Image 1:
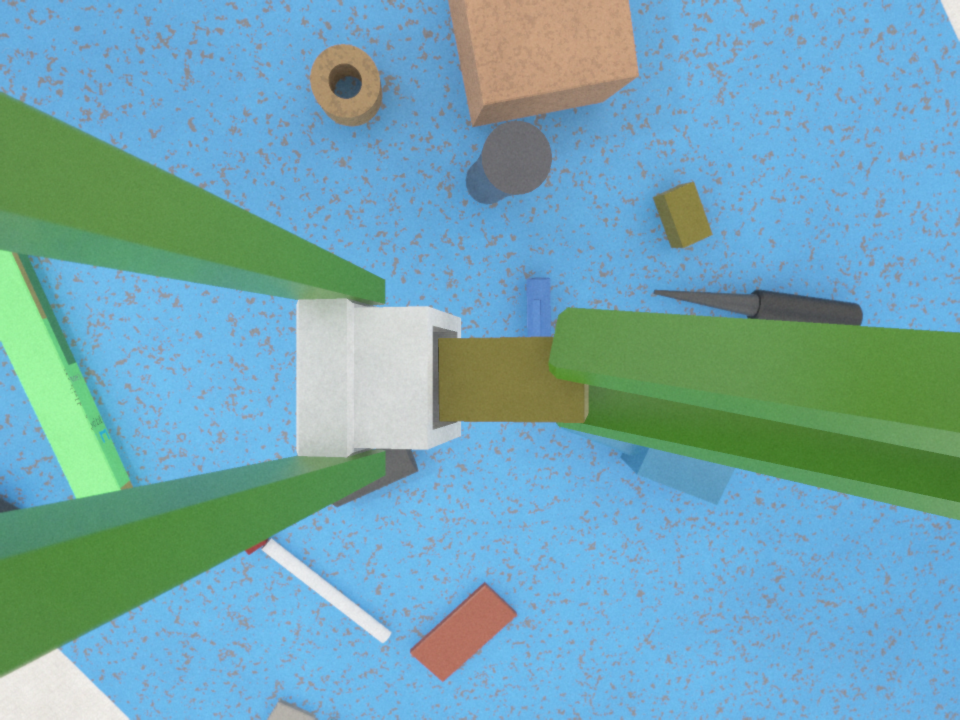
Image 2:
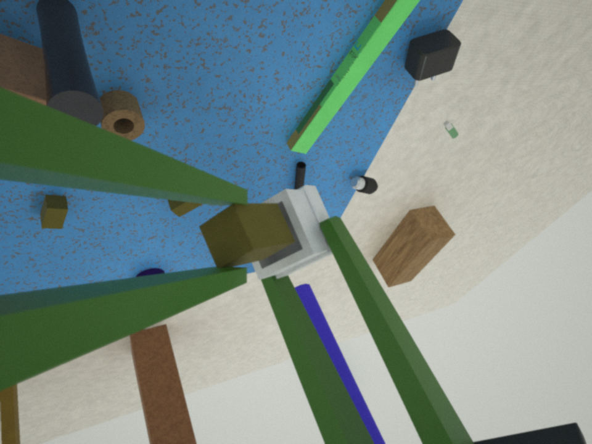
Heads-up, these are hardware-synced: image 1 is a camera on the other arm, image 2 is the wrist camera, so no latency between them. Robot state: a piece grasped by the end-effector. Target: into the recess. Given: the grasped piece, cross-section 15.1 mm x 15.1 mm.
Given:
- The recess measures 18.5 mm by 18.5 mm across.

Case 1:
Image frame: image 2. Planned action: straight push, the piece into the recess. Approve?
No. Turn the piece 2° clockwise, as seen from its rear end. Move the piece 1.3 mm toward the bottom of the picture. Then push it straight in.
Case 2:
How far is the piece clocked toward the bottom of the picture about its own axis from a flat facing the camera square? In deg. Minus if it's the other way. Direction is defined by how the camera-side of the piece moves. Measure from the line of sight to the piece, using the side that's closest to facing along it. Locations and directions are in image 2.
-21
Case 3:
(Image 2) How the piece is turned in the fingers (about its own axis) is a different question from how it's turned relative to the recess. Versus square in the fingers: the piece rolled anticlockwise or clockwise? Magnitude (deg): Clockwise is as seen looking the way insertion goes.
27° anticlockwise
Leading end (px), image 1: (448, 378)
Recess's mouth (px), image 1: (445, 377)
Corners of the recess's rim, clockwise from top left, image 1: (432, 325), (457, 331), (457, 422), (432, 430)
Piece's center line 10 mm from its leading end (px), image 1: (499, 377)
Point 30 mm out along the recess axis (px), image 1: (605, 377)
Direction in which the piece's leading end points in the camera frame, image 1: [-0.98, 0.01, 0.20]
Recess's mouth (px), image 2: (271, 235)
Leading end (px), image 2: (270, 231)
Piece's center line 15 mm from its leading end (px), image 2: (246, 234)
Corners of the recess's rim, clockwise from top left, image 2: (243, 223), (282, 200), (302, 249), (262, 269)
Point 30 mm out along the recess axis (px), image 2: (219, 242)
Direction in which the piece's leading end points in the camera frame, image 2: [0.46, -0.06, 0.89]
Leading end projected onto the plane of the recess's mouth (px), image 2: (270, 231)
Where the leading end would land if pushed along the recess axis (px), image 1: (447, 378)
